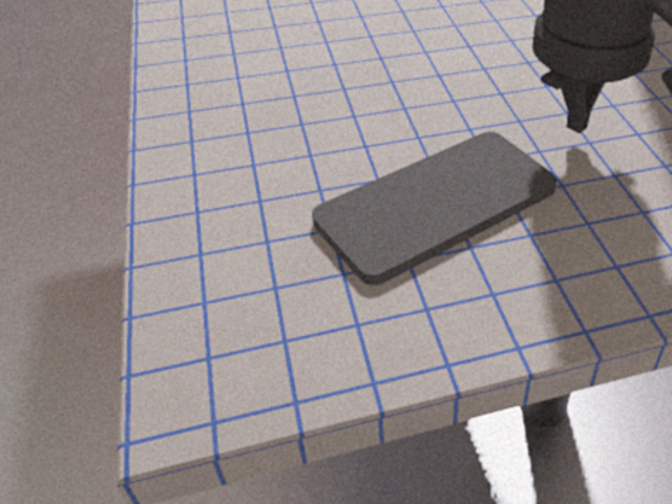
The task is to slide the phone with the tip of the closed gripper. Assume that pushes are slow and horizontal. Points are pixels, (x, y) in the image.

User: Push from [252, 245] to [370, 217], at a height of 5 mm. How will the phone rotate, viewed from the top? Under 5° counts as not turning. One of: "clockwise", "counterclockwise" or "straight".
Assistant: straight
